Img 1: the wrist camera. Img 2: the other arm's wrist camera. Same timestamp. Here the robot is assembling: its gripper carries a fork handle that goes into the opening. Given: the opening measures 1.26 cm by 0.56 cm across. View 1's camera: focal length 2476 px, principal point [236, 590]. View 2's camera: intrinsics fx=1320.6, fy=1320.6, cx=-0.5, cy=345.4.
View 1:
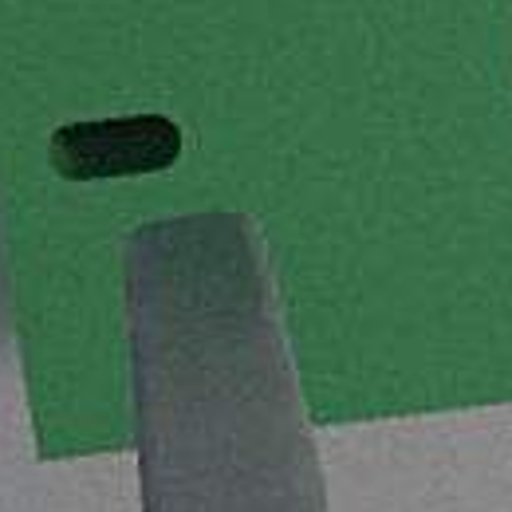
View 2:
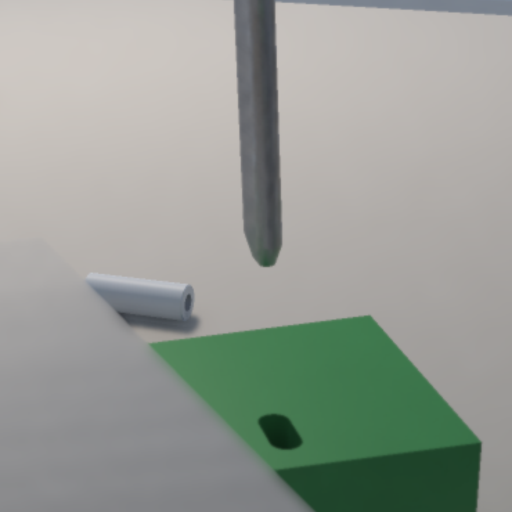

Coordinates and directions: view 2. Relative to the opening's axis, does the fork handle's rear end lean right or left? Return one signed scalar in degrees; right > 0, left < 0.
-1.7
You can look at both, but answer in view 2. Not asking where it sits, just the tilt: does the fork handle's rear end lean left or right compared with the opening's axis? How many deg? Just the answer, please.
1.7° left
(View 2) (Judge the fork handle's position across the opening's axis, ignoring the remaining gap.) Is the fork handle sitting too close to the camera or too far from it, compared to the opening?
Too far
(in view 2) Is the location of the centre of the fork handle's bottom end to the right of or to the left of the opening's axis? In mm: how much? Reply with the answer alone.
2.6 mm left
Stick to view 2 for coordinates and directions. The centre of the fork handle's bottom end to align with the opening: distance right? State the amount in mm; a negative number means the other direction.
2.6
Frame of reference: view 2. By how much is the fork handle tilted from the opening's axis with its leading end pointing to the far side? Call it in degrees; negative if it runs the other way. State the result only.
-1.6
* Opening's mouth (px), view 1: [114, 147]
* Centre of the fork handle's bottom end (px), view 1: [190, 230]
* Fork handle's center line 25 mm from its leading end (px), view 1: [206, 330]
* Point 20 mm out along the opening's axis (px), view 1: [111, 214]
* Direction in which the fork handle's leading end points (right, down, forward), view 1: [-0.06, -0.42, 0.90]
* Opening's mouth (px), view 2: [279, 431]
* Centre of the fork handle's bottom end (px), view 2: [263, 259]
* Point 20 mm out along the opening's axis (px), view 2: [279, 326]
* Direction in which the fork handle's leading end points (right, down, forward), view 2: [0.12, 0.91, 0.40]
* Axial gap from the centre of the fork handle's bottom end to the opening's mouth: 29.3 mm
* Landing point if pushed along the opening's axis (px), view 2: [264, 413]
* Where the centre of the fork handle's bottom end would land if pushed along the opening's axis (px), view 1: [185, 130]
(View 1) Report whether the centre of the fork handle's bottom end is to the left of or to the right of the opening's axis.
Right
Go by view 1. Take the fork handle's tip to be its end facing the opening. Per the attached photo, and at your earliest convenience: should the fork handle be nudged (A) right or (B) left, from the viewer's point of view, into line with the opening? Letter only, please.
B
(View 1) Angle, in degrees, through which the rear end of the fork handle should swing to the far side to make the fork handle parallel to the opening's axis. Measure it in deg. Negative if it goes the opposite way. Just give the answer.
1.4
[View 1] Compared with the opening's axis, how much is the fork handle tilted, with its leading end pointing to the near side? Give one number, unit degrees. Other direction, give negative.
-1.4
